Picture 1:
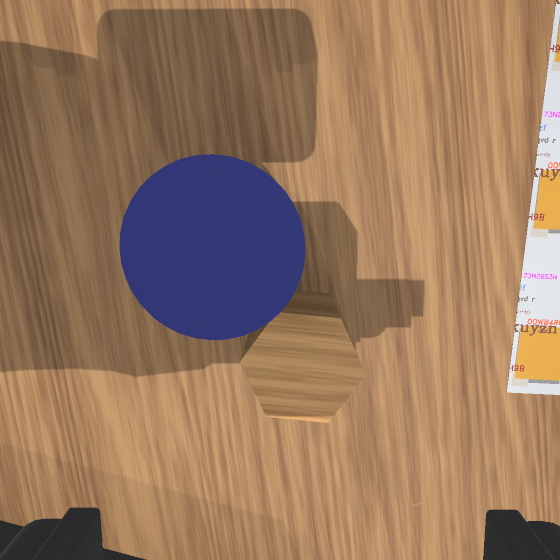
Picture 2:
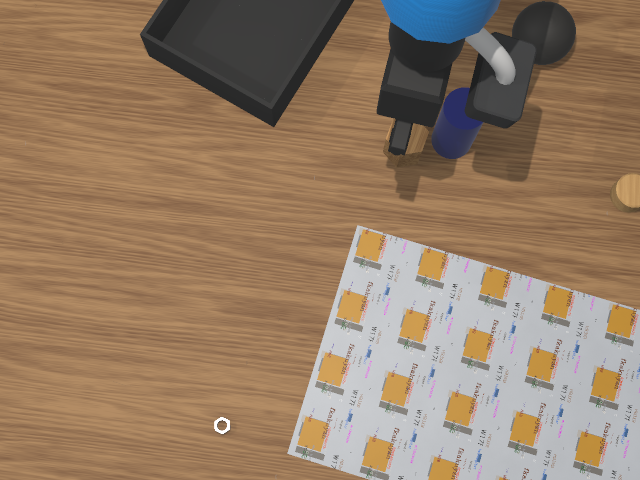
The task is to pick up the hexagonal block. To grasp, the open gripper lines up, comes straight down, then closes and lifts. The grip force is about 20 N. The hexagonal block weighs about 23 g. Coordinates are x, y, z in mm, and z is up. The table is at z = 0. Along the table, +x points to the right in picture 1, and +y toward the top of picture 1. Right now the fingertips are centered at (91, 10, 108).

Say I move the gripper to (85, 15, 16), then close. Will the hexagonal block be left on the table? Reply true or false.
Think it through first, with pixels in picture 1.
Open fingertips: (185, 352) and (364, 352)
Their height above the table: 16 mm
Way in: clear.
The fingers overlap it by 23 mm from their tips.
Width at the pads: 37 mm
Once gripped, the pads press on it head-on.
Weight: about 23 g
Center of mass: (301, 348), 2 mm horizontally from the middle of where it's gripped
The pads can hold that.
Answer: false

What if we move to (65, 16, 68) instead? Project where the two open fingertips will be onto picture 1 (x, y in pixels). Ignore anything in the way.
(56, 411) and (311, 411)
